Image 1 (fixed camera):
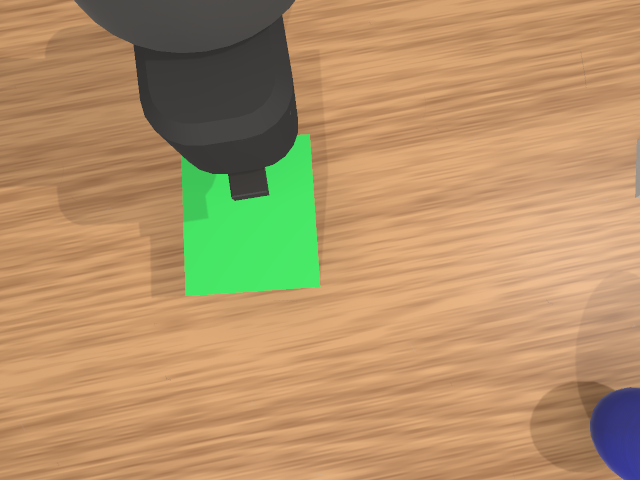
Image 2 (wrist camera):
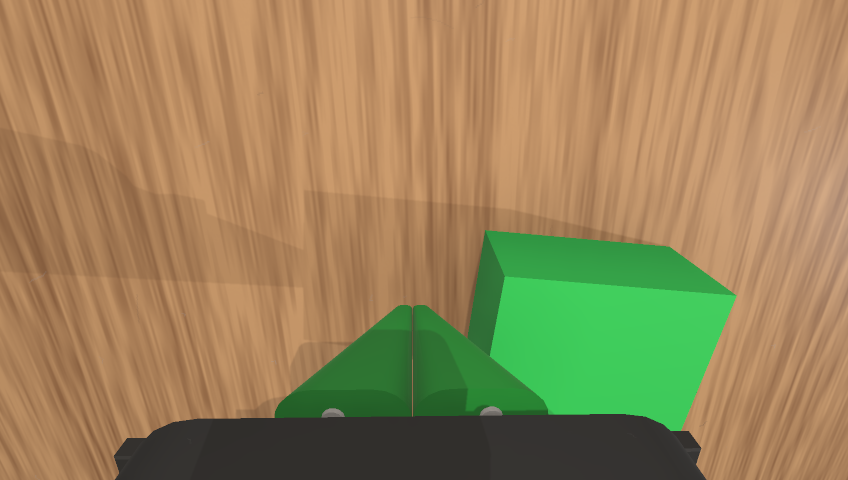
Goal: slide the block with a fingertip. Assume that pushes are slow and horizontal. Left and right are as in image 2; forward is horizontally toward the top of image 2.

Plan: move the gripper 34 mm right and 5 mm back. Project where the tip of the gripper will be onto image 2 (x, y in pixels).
(503, 327)

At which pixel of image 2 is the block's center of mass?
(577, 335)

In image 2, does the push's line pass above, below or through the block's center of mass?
Through it

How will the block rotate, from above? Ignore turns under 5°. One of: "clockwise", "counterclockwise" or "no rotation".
no rotation
